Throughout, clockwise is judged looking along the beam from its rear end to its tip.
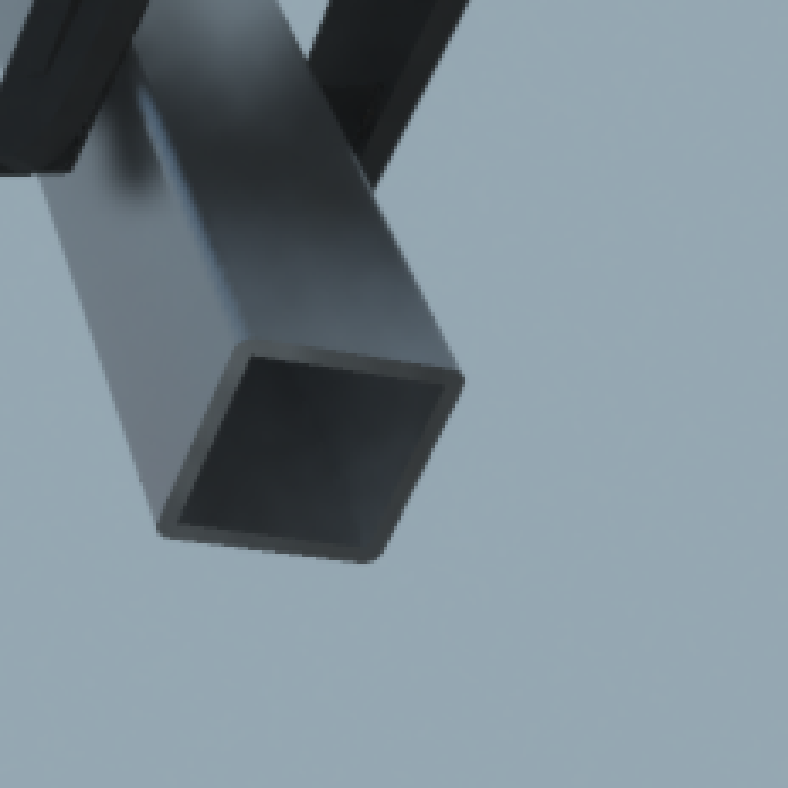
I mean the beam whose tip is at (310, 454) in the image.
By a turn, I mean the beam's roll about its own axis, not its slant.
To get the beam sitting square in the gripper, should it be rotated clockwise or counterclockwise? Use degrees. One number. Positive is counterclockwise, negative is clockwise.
21

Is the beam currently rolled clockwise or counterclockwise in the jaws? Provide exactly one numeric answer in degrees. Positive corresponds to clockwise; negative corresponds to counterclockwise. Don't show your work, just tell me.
21
